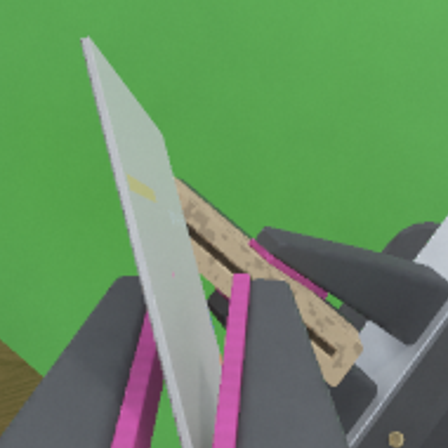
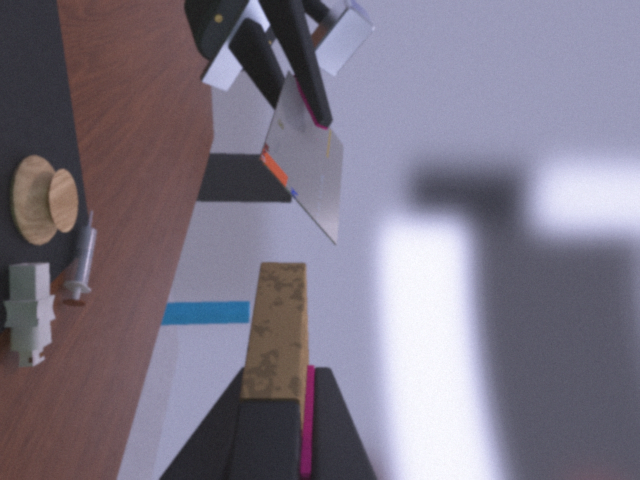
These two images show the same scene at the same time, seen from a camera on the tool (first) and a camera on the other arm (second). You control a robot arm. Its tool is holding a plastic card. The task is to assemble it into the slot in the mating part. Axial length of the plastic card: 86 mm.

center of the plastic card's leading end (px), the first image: (200, 288)
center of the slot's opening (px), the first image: (242, 277)
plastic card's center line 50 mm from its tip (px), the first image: (181, 303)
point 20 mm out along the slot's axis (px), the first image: (236, 283)
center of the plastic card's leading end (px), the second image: (300, 205)
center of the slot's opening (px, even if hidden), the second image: (289, 340)
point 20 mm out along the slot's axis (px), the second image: (293, 289)
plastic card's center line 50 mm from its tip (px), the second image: (311, 143)
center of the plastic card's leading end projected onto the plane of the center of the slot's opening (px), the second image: (290, 346)
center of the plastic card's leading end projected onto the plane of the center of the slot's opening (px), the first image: (232, 266)
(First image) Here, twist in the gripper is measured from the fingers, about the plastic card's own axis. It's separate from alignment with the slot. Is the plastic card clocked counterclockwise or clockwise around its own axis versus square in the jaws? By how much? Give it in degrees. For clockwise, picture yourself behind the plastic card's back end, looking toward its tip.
counterclockwise, 18°
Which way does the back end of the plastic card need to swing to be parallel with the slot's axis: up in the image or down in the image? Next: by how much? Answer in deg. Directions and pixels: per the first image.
down, 2°
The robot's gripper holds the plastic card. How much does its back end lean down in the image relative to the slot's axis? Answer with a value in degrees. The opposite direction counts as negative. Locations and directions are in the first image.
-2
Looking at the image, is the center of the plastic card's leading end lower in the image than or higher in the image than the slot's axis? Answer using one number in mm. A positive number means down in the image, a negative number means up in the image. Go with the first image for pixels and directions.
-2.4
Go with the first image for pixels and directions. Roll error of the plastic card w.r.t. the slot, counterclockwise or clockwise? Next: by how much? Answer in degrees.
clockwise, 35°
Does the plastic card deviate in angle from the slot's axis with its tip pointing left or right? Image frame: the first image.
left
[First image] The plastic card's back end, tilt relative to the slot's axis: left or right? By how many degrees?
right, 4°
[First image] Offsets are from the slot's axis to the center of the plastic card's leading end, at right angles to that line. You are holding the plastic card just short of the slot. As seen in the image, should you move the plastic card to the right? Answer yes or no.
Yes
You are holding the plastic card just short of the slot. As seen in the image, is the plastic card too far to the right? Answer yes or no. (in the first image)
No
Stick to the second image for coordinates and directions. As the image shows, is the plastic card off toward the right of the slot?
Yes
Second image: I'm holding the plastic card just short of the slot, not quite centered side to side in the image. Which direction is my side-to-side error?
Rightward.
